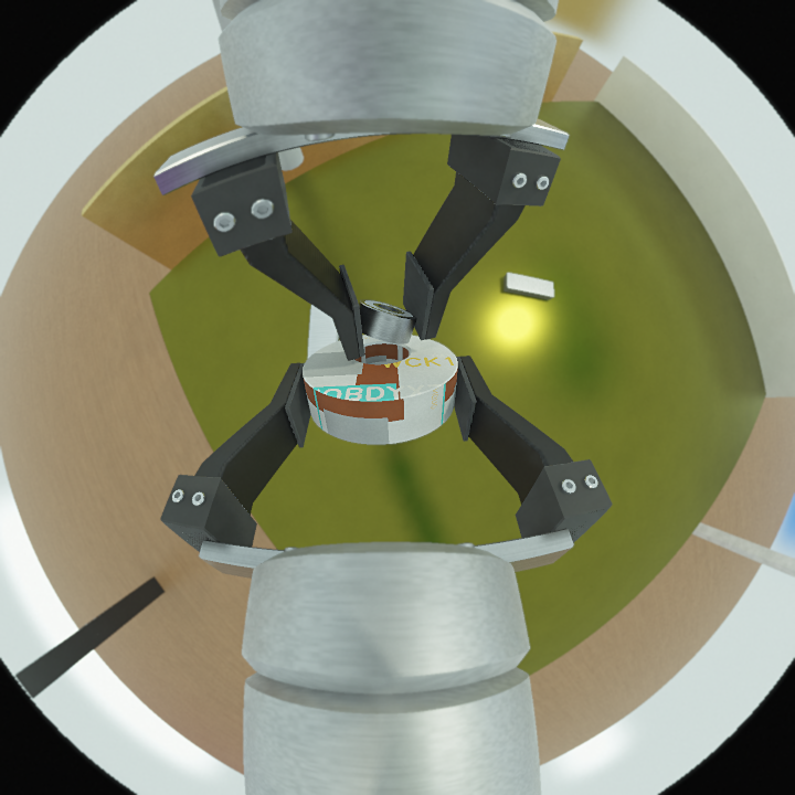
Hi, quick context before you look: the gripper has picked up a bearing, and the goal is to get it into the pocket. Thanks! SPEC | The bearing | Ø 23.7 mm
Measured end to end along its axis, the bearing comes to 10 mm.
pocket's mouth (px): x=381, y=351
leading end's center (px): x=381, y=332
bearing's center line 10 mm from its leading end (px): x=388, y=309
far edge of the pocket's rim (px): x=380, y=341
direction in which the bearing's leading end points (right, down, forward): [-0.30, 0.86, 0.42]
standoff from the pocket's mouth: 10.8 mm
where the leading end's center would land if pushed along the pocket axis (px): x=382, y=357
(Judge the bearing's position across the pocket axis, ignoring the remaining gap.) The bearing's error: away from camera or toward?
Toward the camera.
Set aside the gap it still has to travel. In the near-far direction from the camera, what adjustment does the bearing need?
Move it farther from the camera.
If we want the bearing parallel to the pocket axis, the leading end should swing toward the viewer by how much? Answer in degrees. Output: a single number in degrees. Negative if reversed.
-4
